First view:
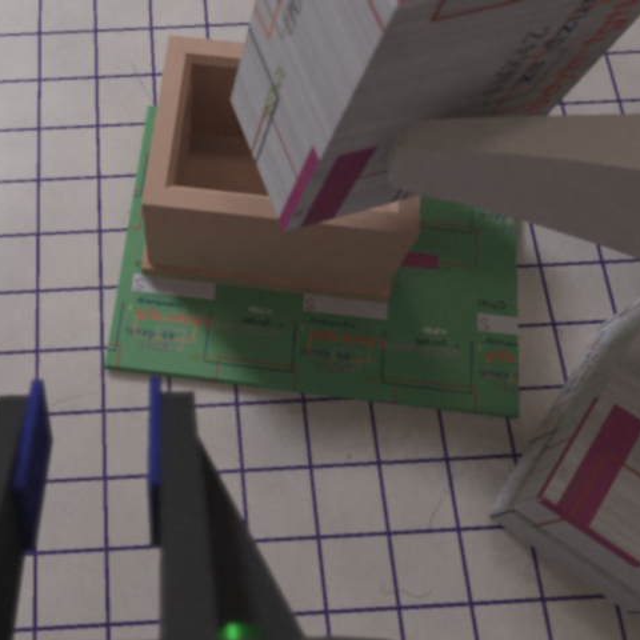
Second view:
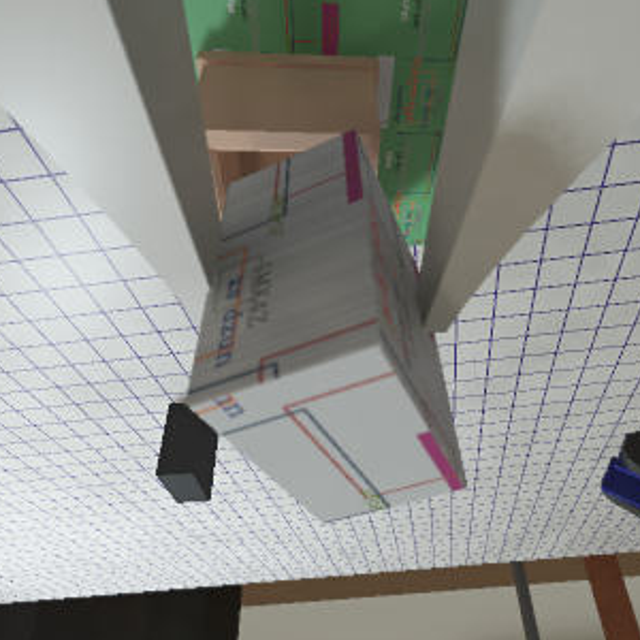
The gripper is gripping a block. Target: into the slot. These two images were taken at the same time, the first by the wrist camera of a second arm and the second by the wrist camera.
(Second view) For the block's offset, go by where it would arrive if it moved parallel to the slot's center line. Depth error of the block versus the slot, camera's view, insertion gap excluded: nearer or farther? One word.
nearer

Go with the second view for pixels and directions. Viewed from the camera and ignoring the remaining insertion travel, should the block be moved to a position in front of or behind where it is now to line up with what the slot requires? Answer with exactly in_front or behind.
behind

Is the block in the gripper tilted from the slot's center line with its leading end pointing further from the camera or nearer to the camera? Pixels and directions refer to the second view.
Further

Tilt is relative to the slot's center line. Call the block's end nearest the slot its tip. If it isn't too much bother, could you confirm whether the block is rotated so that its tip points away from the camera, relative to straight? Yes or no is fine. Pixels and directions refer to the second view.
Yes

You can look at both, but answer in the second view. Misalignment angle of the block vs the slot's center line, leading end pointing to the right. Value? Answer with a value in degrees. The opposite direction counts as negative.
0

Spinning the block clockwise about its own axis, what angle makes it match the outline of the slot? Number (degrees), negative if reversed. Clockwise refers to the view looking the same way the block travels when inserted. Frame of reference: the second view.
26

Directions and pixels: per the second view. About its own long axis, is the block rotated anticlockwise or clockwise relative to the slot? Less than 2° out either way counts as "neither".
Anticlockwise

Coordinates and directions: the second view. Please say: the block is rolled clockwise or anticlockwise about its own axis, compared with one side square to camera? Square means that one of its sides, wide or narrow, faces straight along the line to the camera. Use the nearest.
Anticlockwise

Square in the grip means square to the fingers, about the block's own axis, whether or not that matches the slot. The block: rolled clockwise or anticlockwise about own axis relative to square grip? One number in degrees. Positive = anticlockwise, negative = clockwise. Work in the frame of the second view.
26

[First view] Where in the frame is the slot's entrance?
(287, 129)

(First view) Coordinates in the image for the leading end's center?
(360, 139)

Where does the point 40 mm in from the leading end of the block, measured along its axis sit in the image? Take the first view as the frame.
(419, 33)

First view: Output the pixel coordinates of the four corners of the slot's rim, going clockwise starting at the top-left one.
(191, 58), (397, 79), (391, 206), (173, 182)

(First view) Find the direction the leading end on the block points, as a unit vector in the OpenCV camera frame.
[-0.09, 0.31, 0.95]

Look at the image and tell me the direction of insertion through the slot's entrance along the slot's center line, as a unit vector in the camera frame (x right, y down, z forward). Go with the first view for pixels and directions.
[0.00, 0.33, 0.94]

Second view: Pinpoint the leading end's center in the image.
(334, 235)

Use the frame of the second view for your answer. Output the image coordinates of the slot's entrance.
(290, 231)

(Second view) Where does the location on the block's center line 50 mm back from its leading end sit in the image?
(340, 355)

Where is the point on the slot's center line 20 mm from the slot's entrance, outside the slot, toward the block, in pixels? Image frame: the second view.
(288, 271)

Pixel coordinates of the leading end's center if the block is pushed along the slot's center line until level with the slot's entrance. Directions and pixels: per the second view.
(333, 192)

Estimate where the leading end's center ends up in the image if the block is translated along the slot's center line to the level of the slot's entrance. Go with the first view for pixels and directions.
(344, 181)

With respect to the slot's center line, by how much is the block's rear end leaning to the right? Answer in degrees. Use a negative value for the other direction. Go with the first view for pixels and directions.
6

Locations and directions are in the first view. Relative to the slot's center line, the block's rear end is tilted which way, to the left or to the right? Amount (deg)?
Right, 6°
